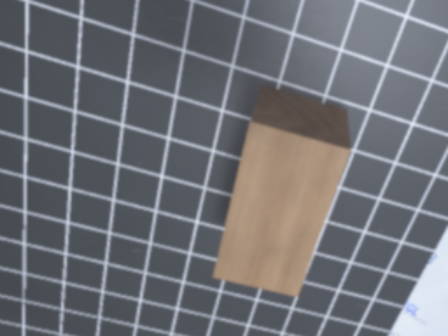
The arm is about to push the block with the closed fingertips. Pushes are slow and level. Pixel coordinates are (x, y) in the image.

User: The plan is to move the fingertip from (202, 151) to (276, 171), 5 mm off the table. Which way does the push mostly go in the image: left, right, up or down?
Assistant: right

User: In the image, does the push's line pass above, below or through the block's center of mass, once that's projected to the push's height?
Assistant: Through it

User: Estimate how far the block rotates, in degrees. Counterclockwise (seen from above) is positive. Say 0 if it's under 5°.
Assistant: 0
